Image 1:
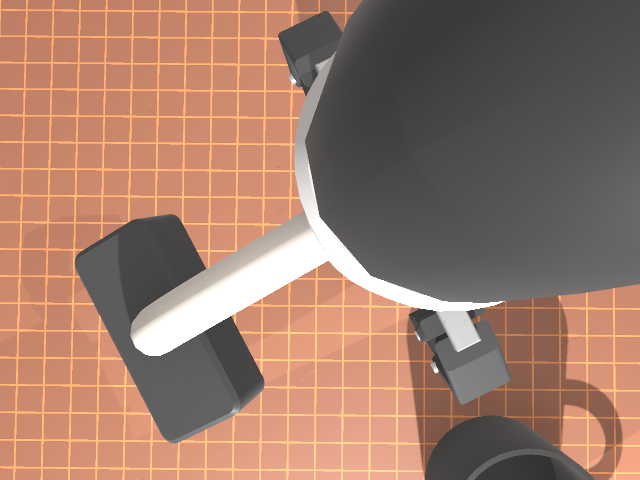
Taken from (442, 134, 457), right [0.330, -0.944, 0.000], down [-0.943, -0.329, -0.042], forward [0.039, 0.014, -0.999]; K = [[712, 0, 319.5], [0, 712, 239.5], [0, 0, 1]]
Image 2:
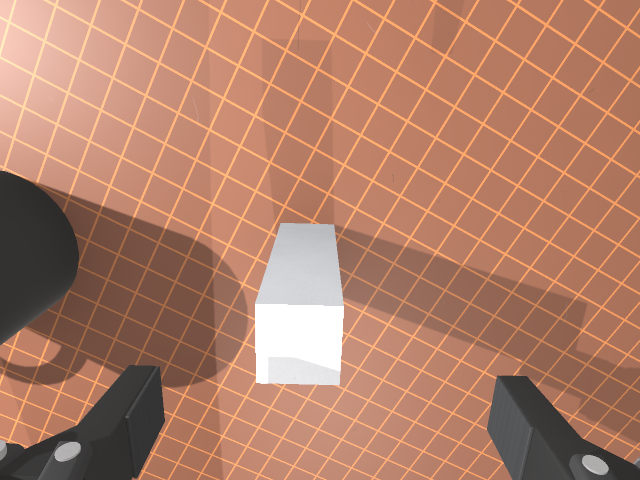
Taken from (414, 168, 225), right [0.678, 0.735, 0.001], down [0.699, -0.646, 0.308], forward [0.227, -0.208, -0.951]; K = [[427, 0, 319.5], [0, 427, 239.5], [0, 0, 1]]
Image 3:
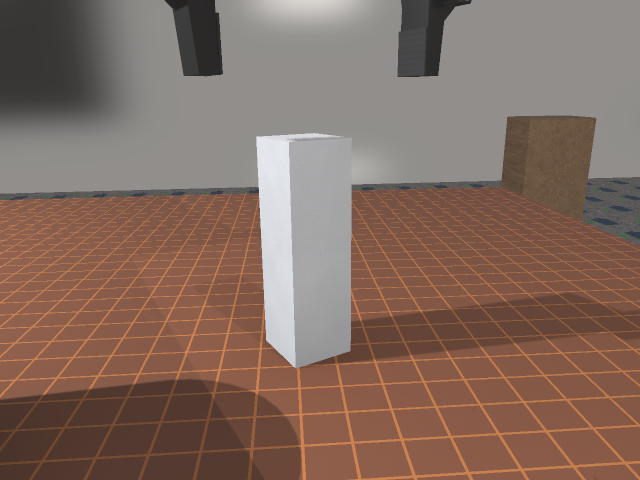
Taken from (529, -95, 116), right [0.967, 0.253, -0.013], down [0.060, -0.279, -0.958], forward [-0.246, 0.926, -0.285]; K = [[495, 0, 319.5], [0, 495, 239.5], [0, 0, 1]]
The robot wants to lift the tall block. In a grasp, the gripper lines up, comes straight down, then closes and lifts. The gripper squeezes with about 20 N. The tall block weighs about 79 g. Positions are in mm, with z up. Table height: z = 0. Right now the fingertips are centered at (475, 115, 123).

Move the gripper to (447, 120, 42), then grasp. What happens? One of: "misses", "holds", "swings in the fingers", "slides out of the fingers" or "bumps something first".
holds
